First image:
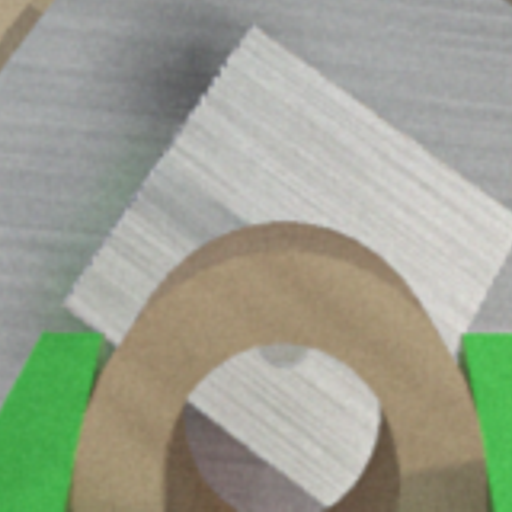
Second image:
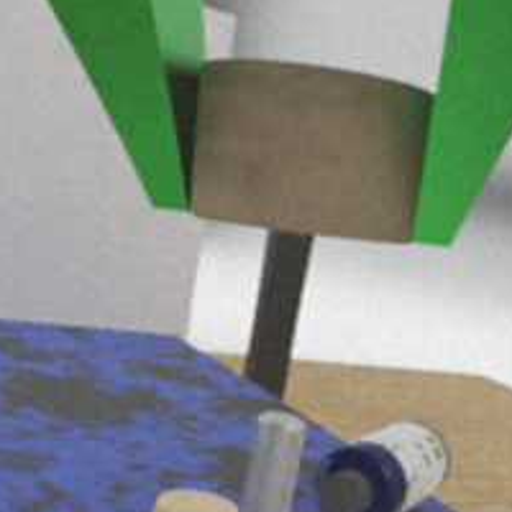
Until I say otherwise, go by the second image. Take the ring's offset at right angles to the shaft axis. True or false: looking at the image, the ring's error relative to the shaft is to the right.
False
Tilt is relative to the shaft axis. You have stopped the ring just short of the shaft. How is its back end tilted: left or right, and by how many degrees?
Left, 4.4°
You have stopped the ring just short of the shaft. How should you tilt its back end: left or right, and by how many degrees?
Right, 4.4°
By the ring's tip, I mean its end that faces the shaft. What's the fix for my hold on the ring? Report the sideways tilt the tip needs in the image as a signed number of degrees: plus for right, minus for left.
-4.4°
